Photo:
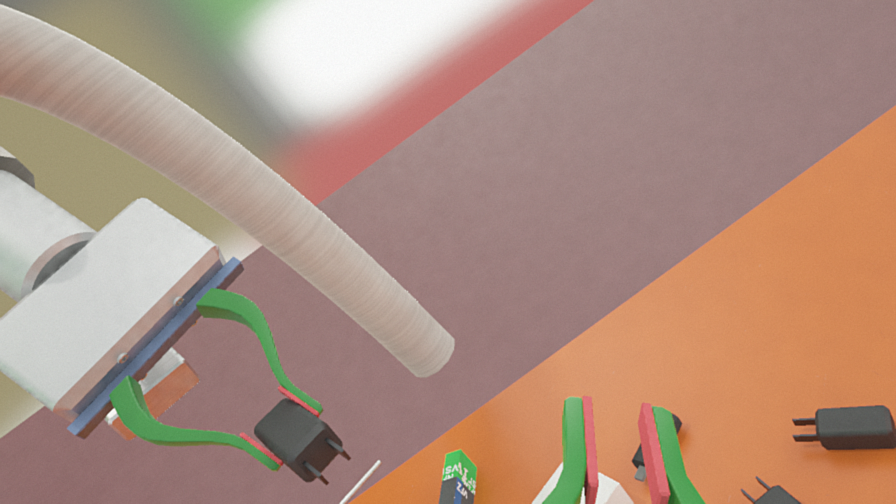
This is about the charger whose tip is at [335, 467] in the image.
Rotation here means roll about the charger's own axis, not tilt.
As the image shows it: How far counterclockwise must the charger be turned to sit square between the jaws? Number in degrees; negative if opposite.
5

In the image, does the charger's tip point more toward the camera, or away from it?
Toward

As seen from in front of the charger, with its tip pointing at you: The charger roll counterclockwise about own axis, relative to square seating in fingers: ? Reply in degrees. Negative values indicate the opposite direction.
-5
